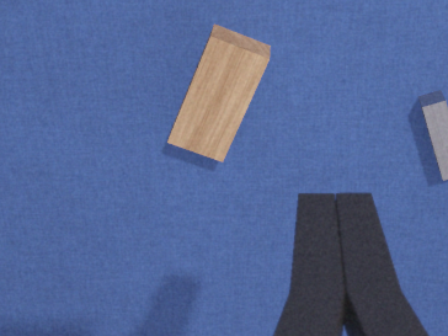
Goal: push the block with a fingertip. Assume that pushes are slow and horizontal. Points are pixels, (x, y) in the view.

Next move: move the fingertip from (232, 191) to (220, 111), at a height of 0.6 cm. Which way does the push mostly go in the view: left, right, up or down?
up

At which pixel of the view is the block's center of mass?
(218, 94)

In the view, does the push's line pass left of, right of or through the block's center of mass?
Through it

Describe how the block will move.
It slides along with almost no turn.
